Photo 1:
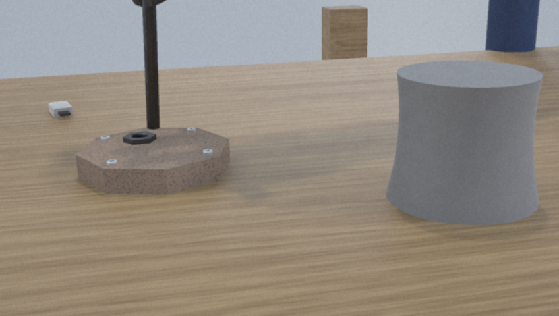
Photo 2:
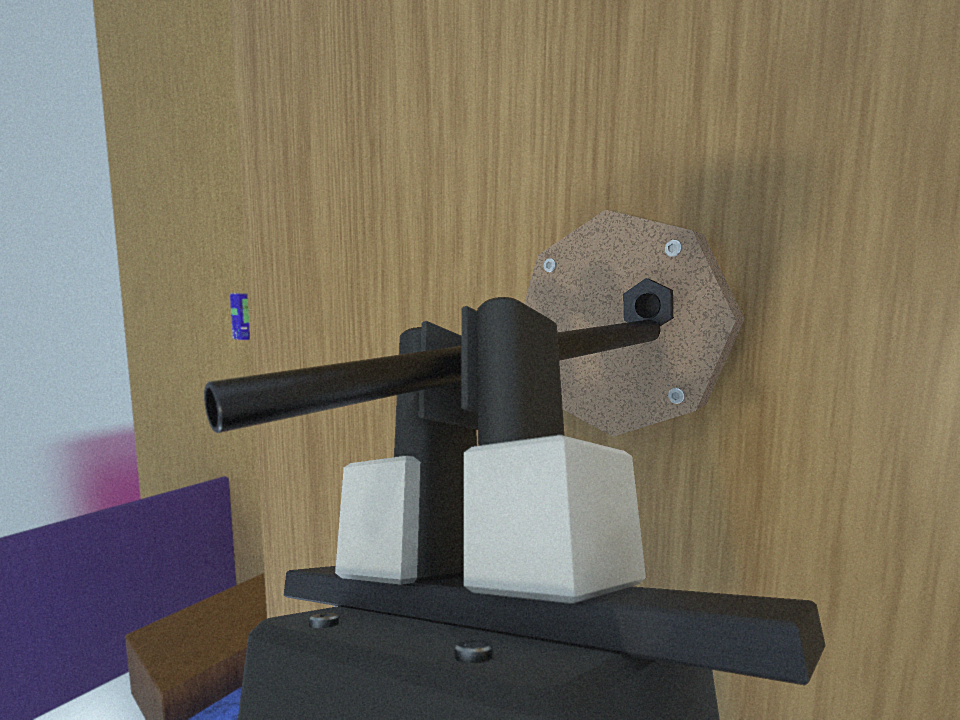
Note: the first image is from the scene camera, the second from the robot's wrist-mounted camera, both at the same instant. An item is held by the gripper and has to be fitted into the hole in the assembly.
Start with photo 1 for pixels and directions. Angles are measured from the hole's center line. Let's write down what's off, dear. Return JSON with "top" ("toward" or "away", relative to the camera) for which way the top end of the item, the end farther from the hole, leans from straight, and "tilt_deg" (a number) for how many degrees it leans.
{"top": "toward", "tilt_deg": 5.5}
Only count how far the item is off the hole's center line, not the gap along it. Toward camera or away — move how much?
3.1 mm toward the camera.
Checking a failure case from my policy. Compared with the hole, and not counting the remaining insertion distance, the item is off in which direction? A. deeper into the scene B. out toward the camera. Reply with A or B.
A
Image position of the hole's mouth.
(139, 135)
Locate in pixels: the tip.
(153, 127)
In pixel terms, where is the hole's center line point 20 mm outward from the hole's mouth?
(136, 101)
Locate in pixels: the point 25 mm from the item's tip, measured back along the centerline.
(151, 85)
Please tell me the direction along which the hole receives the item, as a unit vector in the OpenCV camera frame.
[0.02, 0.95, 0.30]
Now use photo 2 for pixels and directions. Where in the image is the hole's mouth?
(646, 305)
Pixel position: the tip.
(649, 330)
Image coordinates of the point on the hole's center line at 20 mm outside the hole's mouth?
(622, 306)
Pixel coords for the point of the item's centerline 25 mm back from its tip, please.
(611, 337)
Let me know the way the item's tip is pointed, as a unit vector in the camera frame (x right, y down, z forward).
[0.71, -0.13, 0.69]
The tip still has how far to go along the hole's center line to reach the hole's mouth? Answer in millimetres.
3.4 mm
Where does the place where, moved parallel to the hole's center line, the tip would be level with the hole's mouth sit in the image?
(653, 329)
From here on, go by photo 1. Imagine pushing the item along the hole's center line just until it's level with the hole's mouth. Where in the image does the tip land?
(153, 133)
